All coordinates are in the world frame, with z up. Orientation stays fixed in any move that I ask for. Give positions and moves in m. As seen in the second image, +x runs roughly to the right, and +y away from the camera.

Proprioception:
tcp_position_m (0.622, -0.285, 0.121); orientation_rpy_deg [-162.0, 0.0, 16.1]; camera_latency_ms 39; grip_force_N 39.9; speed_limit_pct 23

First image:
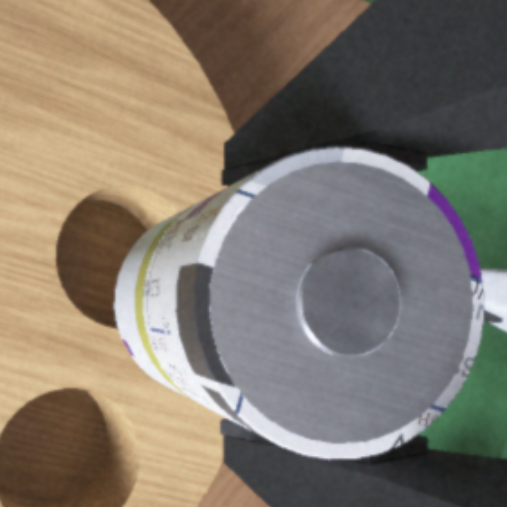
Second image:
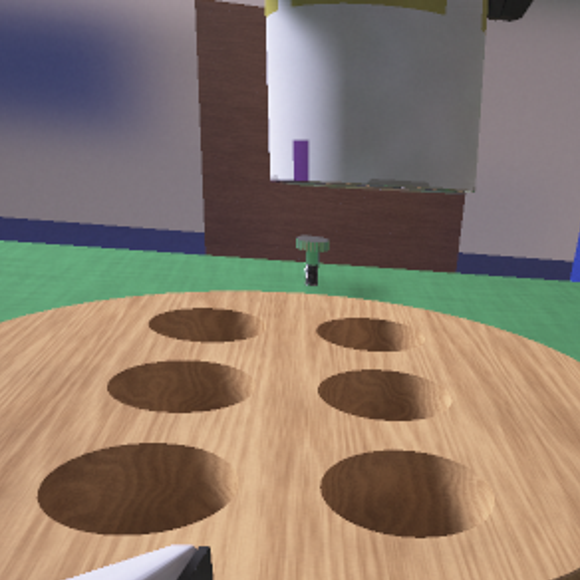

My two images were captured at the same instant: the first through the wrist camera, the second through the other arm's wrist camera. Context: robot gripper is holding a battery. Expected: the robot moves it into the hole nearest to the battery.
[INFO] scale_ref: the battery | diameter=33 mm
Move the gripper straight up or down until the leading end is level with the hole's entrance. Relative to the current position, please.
(0.000, 0.000, -0.057)
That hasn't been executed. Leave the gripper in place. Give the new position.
(0.622, -0.285, 0.121)
